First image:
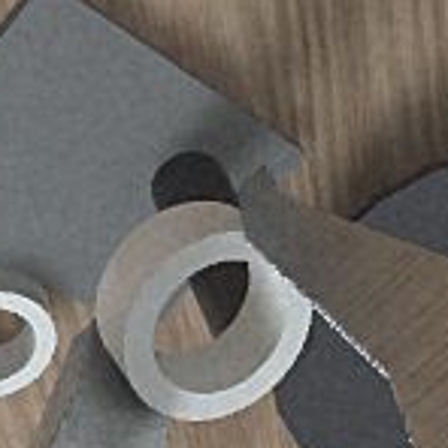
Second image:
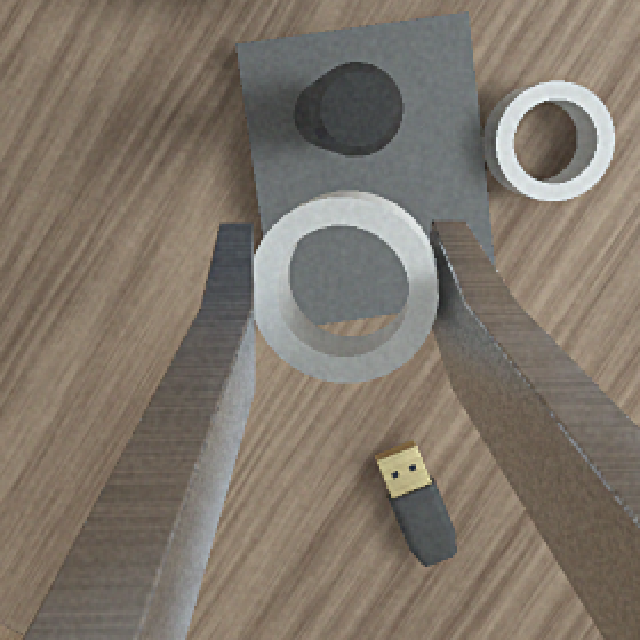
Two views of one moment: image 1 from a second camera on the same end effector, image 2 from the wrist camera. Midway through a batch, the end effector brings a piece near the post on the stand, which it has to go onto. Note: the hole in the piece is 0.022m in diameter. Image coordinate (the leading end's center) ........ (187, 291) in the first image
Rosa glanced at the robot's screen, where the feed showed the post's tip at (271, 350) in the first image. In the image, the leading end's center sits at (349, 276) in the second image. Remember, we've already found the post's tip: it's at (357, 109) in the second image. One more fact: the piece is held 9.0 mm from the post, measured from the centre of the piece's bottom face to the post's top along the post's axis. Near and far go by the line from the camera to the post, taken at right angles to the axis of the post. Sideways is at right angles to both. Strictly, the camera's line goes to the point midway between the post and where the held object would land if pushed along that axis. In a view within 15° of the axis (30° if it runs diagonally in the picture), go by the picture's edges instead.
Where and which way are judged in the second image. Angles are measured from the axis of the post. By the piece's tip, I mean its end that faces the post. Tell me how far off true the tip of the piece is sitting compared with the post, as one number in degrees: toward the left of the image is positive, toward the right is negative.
-13°
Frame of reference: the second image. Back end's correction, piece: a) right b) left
a
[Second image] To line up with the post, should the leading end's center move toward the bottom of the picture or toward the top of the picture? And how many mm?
Up, 29.8 mm
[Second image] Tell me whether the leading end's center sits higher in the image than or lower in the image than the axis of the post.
Lower
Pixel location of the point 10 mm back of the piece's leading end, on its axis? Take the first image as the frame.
(214, 320)
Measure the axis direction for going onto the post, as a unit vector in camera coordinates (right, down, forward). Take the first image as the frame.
[-0.27, -0.43, 0.86]
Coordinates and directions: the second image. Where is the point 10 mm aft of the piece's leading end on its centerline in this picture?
(343, 288)
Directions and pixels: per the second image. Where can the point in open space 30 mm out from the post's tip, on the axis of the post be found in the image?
(384, 105)
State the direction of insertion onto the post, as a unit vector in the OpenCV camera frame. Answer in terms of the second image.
[-0.02, -0.12, 0.99]
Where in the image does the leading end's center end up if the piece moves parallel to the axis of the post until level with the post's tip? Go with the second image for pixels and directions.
(343, 267)
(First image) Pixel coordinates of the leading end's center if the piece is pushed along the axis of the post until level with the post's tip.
(174, 258)
